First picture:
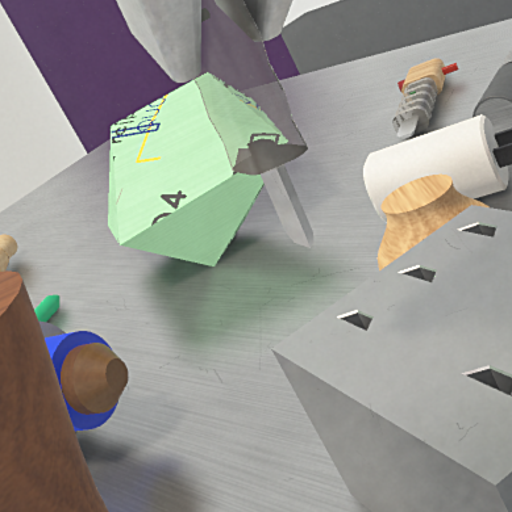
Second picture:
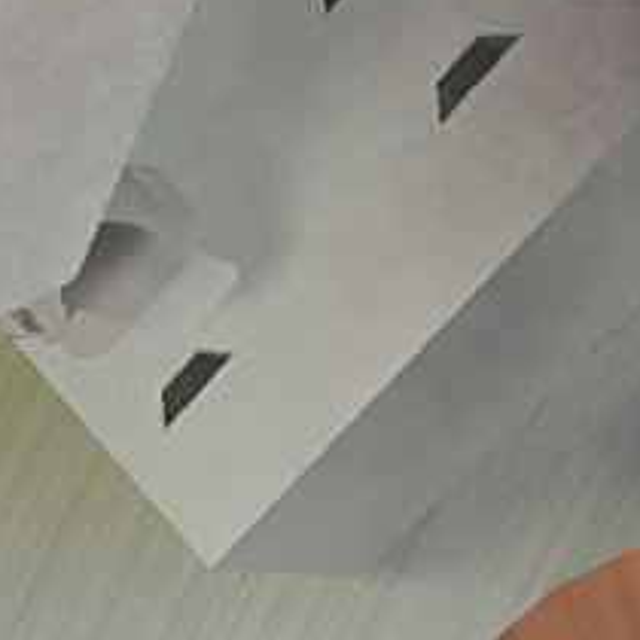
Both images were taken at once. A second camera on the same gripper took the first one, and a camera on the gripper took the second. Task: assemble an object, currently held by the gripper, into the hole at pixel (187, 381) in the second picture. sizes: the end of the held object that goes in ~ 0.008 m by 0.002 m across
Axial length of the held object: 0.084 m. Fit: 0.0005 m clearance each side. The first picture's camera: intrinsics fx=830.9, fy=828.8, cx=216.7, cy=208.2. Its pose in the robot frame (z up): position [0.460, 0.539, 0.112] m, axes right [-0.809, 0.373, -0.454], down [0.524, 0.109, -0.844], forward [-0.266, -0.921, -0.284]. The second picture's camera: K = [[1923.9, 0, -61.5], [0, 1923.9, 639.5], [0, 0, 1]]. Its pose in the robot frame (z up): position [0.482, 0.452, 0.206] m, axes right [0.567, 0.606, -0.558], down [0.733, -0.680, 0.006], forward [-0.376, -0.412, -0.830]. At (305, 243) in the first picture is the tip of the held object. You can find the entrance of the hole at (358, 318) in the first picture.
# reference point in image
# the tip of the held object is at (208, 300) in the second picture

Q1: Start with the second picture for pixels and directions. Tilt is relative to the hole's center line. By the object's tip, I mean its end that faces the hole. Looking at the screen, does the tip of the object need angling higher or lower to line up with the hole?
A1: Higher
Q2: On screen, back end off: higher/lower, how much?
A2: Higher, 2°
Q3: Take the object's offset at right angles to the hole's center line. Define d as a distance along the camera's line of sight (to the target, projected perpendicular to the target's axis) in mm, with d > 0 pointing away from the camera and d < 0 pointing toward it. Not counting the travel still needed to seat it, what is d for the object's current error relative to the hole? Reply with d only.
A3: -12.2
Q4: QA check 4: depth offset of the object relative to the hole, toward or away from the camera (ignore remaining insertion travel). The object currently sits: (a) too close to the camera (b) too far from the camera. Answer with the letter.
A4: a
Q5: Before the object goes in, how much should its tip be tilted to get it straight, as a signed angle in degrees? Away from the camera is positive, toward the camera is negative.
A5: +3°
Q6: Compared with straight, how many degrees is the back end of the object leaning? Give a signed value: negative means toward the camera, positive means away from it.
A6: +3°
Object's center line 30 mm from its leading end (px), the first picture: (233, 75)
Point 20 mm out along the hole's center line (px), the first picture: (313, 229)
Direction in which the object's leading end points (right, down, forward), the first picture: [0.40, 0.88, 0.27]
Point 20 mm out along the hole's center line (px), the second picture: (84, 357)
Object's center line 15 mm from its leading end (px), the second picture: (113, 263)
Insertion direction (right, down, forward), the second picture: [0.56, -0.01, 0.83]
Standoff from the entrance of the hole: 23.9 mm
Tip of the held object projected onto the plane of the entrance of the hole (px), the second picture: (322, 336)
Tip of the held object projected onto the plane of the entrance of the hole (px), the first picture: (364, 358)
